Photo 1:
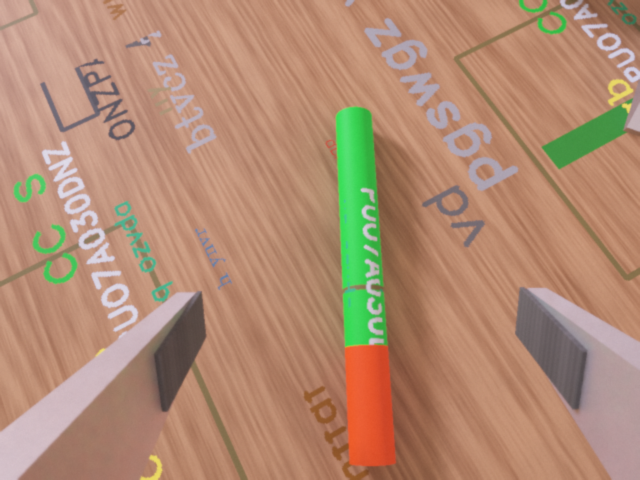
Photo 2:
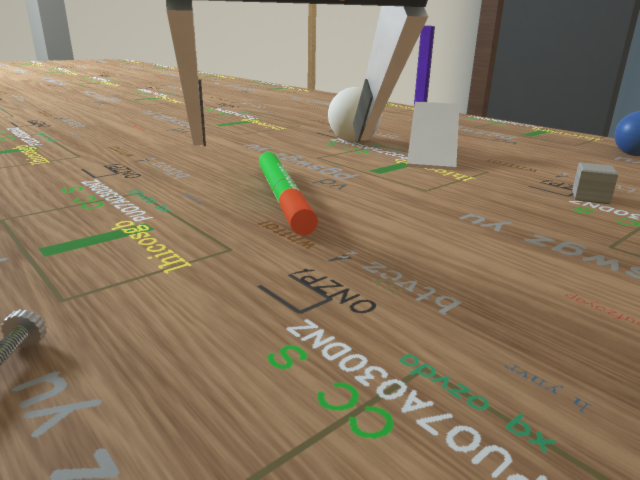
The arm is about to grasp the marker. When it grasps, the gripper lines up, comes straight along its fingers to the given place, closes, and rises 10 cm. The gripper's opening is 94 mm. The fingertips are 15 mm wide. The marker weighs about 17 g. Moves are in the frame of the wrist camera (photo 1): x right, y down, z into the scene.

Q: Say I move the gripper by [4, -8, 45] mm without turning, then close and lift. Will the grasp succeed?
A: Yes.

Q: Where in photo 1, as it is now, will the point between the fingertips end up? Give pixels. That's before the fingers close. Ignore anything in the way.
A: [361, 276]

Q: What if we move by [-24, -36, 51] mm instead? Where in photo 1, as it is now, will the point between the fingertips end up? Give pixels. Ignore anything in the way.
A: [289, 206]

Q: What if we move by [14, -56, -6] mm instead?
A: [408, 120]

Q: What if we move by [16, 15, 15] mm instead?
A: [405, 351]

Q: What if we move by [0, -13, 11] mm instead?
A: [356, 268]

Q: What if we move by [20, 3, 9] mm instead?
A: [417, 316]
